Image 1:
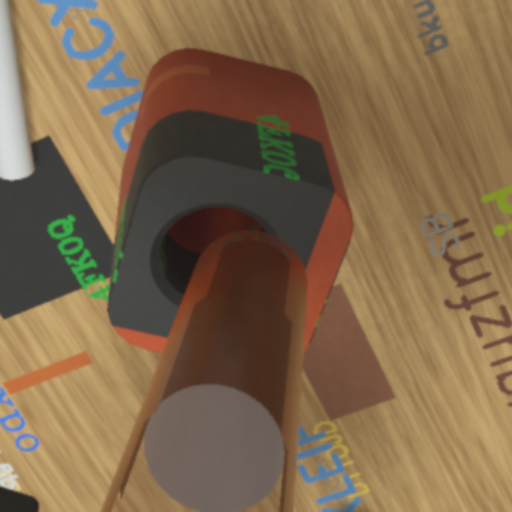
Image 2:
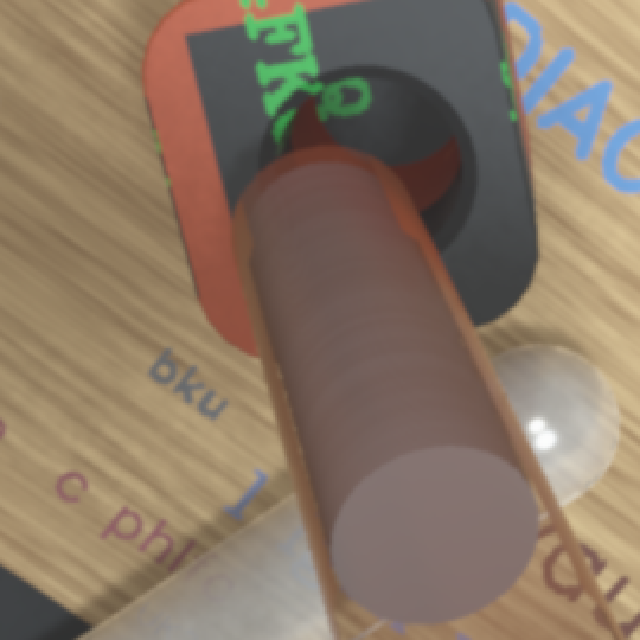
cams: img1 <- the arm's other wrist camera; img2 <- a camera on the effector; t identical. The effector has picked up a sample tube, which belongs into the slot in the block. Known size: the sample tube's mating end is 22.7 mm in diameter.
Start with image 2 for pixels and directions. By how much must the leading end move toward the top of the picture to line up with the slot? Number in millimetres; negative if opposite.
4
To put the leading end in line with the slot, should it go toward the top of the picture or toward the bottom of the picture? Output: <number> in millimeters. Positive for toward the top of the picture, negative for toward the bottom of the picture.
4
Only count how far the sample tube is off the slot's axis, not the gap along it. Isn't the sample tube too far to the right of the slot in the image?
No
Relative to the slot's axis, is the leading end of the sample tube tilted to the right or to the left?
left
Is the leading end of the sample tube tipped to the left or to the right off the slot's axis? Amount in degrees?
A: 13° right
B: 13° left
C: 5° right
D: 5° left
B
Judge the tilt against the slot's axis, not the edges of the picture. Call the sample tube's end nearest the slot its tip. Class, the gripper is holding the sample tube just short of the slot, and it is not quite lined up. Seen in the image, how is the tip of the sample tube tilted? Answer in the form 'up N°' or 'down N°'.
up 9°
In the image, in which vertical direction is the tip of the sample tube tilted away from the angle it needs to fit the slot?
Up
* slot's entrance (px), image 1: (216, 261)
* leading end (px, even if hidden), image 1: (250, 283)
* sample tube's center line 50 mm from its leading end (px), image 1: (226, 391)
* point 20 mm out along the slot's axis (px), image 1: (219, 317)
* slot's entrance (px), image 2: (367, 174)
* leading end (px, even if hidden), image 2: (322, 229)
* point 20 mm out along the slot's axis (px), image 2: (356, 214)
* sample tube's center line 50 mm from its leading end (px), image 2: (398, 435)
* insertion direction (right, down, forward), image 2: [-0.02, -0.33, 0.94]
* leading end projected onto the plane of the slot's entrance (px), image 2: (330, 207)
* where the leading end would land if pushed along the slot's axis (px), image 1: (247, 254)
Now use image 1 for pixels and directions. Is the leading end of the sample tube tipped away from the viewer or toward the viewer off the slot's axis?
away
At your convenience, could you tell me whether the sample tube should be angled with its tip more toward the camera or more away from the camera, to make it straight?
Toward
